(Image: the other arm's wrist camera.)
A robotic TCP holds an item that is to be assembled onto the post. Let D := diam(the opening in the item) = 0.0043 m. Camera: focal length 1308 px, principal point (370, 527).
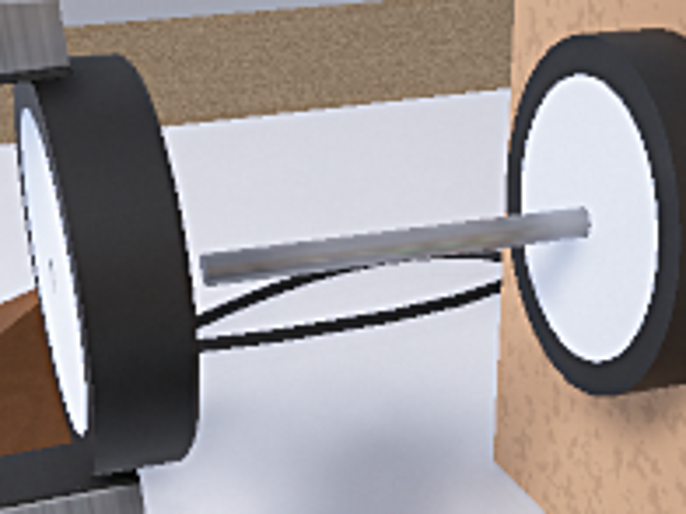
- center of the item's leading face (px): (151, 263)
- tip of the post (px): (204, 270)
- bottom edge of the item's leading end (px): (181, 458)
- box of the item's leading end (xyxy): [108, 53, 201, 459]
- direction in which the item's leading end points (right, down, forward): [0.94, -0.18, 0.30]
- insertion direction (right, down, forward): [0.94, -0.18, 0.30]
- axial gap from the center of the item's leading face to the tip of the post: 6 mm
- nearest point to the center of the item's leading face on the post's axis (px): (150, 277)
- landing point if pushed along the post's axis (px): (205, 257)
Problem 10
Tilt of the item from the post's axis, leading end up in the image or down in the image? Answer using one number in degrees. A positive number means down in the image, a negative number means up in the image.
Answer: 0
